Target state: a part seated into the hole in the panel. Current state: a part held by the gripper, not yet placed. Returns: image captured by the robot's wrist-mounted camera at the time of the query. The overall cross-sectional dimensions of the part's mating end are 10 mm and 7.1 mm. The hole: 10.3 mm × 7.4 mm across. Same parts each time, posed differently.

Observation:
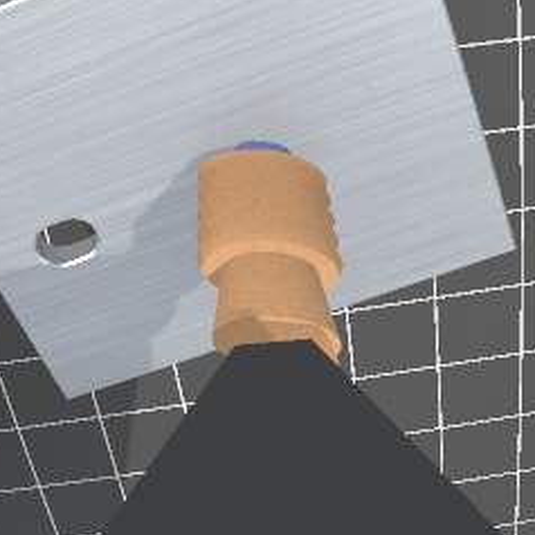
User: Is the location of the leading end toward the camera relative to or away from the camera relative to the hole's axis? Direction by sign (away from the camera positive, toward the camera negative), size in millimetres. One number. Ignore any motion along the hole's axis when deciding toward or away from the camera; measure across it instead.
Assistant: -14.9

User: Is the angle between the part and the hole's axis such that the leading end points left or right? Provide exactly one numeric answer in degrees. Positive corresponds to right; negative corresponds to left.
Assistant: 2

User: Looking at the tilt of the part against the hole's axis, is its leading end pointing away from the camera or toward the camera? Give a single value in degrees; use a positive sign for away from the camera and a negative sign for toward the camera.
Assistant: 2

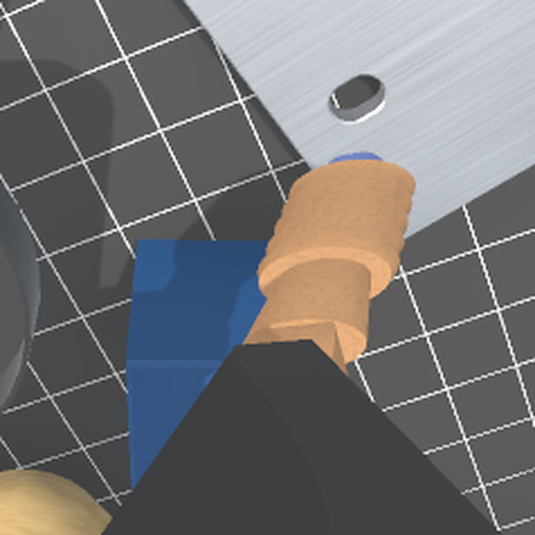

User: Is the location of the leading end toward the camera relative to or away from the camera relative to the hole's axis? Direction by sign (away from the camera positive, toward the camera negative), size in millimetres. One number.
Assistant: -2.2

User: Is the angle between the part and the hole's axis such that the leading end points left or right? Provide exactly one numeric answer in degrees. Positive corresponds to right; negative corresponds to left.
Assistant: 13

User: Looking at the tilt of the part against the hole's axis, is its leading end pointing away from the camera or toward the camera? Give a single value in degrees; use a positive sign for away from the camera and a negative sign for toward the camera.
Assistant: 5

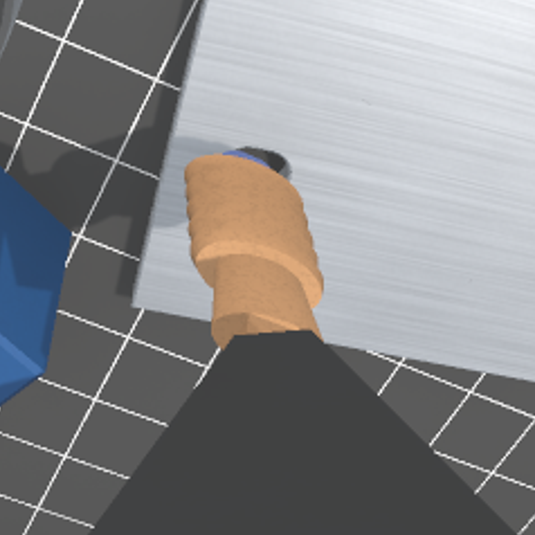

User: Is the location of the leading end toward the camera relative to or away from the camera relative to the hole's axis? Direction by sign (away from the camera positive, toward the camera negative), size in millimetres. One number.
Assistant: -2.2

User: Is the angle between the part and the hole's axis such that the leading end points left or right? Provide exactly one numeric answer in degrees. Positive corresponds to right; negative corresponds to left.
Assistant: -3

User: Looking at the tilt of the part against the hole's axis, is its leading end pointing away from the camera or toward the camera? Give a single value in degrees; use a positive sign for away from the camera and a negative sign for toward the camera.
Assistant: 2

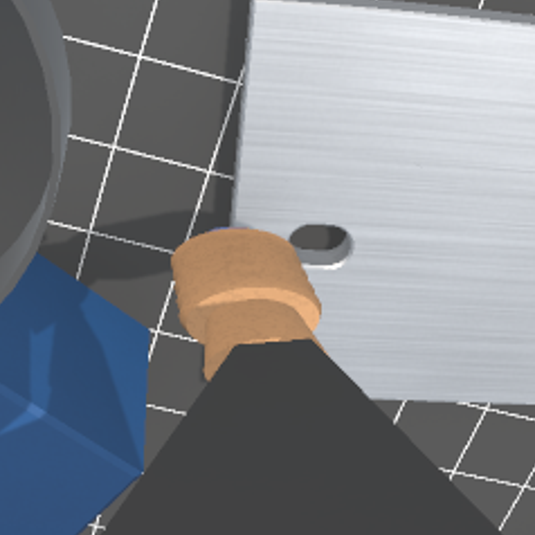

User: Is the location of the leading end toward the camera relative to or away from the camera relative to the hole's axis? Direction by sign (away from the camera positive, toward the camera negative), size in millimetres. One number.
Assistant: -3.6

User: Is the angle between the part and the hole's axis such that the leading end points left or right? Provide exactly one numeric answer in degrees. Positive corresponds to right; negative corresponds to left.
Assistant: -5

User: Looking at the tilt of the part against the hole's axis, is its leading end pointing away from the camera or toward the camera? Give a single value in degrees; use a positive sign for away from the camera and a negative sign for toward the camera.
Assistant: 10

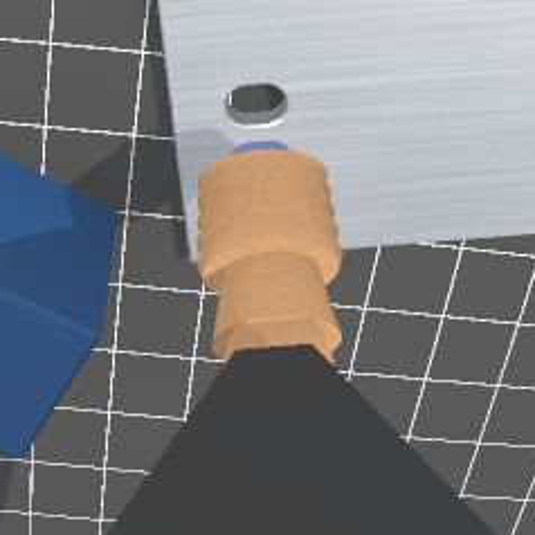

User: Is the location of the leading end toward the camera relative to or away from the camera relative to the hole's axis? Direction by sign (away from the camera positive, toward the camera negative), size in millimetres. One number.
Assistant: 0.0

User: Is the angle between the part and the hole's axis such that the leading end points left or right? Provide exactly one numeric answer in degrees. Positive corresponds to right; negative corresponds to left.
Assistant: 0

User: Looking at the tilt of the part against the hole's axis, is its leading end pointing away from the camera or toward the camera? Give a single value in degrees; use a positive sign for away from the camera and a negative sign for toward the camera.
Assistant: 0

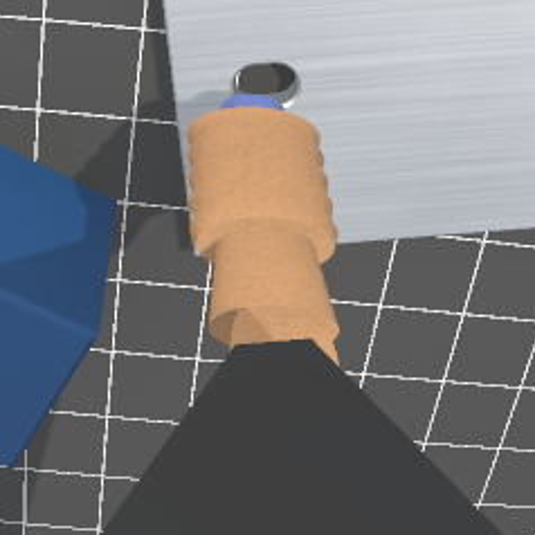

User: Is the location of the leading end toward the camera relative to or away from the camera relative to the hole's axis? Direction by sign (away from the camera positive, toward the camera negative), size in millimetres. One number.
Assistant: 0.1

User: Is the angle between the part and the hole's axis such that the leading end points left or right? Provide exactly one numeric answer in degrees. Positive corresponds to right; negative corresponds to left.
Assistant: -1

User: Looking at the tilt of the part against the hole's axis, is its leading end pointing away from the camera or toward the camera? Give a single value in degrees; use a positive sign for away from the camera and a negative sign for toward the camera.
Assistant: -8

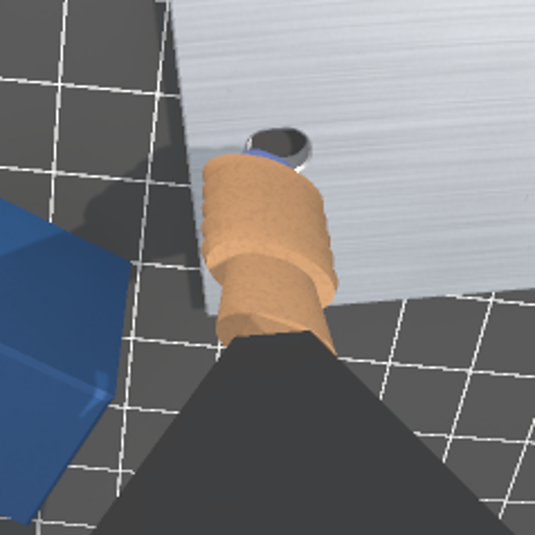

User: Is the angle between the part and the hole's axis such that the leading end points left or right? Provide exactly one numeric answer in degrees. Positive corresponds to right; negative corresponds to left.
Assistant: 0

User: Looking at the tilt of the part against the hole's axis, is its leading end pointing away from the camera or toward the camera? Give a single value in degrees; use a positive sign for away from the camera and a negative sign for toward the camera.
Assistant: 0

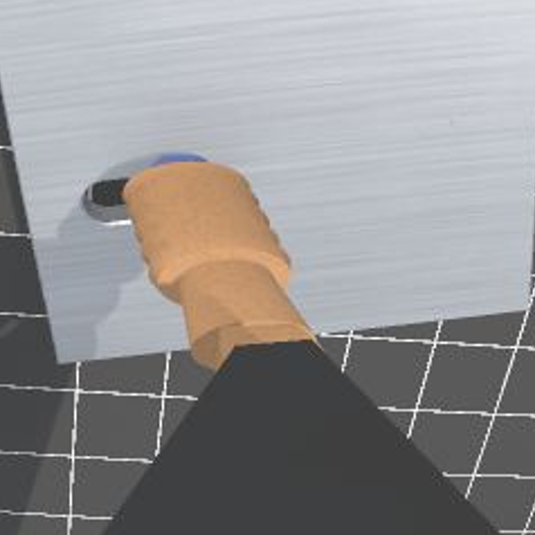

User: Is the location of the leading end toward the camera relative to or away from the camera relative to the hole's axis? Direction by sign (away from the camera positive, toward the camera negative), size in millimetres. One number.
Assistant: -5.8

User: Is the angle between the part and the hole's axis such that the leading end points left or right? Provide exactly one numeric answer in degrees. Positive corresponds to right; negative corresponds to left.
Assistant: -9

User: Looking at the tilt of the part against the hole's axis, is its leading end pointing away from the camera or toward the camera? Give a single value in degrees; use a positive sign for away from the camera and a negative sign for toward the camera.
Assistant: 1
